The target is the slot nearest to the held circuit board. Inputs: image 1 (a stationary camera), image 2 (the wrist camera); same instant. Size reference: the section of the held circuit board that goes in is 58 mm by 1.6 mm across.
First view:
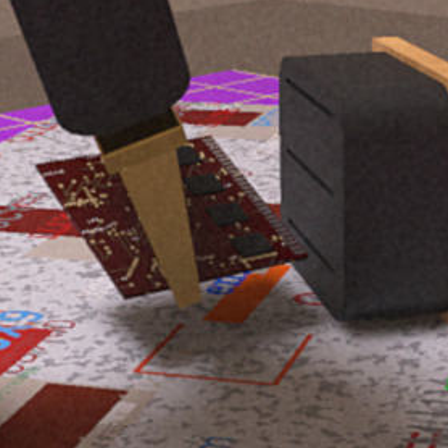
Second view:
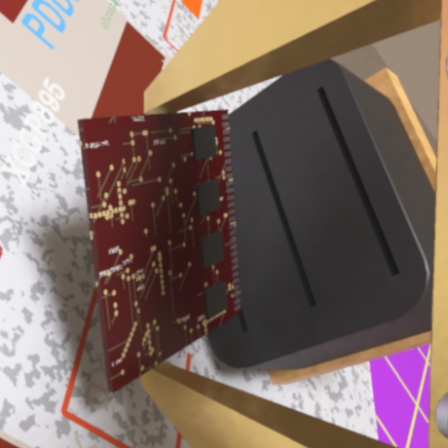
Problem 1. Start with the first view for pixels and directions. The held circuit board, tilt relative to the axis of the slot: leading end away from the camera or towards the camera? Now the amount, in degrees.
Away, 21°
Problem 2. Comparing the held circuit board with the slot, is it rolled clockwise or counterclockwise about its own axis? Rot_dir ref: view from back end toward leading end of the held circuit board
Clockwise
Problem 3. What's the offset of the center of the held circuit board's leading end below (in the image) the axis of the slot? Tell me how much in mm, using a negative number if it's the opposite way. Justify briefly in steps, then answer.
Leading end at (257, 194), slot at (309, 171)
Gap along the axis ≈ 16.2 mm
Pushed straight in, it lands at (309, 190)
Its miss has a component of 19.4 px down in the image
Scale that way ≈ 3.33 px/mm
Offset = 19.4 / 3.33 = 5.8 mm
Final answer: 5.8
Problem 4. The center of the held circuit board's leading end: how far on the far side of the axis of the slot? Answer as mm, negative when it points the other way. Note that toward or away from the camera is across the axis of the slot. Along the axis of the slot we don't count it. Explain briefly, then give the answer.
The first view: leading end at (257, 194), slot at (309, 171)
The second view: leading end at (232, 214), slot at (281, 213)
Let g be the gap along the axis, d the offset away from the first view's camera, and s the offset downward in the first view
s ≈ 5.8 mm
In the first view it looks 16.0 mm out along the axis: 0.97 g + 0.23 d = 16.0
In the second view it looks 12.3 mm out along the axis: 0.56 g + 0.7 d + 0.45 s = 12.3
Solving: g = 16.3 mm, d = 0.8 mm
Final answer: 0.8
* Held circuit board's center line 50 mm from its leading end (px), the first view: (111, 222)
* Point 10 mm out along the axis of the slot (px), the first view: (276, 173)
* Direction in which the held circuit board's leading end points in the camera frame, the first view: [0.83, -0.09, 0.55]
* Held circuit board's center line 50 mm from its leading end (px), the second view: (126, 251)
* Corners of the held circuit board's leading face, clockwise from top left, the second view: (223, 113), (228, 112), (241, 309), (236, 308)
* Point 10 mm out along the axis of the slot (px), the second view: (262, 206)
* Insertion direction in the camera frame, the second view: [0.78, 0.13, 0.62]
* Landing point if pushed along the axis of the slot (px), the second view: (265, 223)
